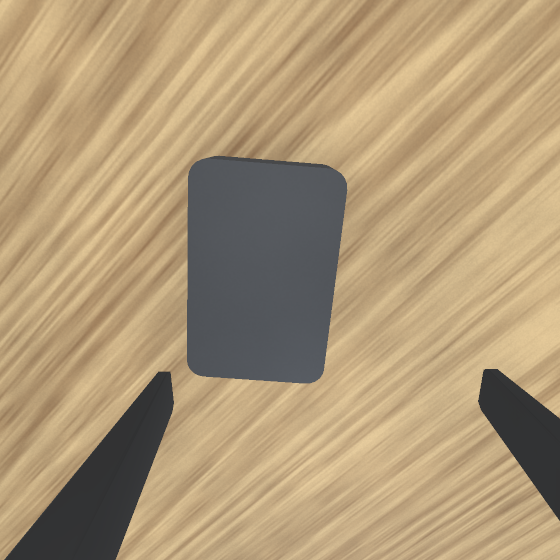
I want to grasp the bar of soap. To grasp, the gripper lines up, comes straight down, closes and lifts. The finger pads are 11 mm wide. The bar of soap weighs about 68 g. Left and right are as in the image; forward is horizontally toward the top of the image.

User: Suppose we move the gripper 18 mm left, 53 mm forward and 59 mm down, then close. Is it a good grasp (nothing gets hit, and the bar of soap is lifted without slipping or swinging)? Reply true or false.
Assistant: false
